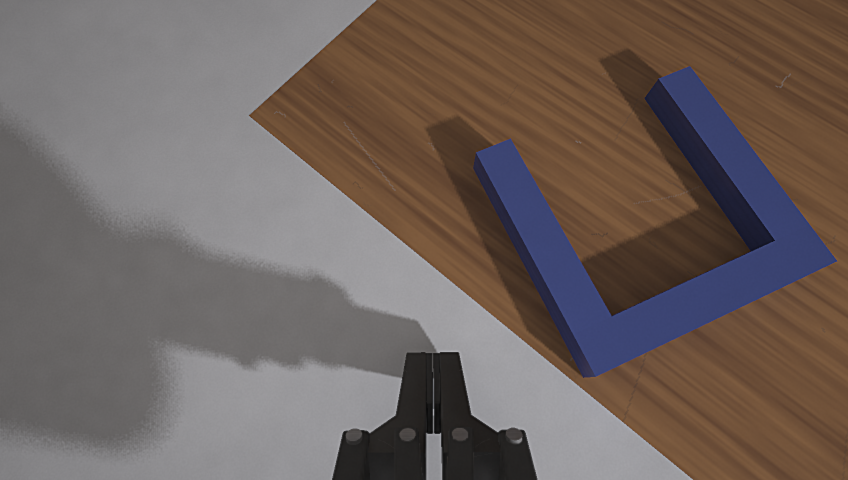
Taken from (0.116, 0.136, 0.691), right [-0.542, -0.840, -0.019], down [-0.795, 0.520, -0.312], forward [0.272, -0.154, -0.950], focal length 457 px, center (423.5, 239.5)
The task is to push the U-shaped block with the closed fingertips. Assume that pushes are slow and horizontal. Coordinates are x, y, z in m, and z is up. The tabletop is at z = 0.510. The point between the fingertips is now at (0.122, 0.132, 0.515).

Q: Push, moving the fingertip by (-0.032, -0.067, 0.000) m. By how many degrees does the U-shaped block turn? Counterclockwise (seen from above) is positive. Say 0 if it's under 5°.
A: 14

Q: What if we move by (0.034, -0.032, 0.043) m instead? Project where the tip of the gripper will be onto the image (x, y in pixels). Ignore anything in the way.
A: (459, 207)
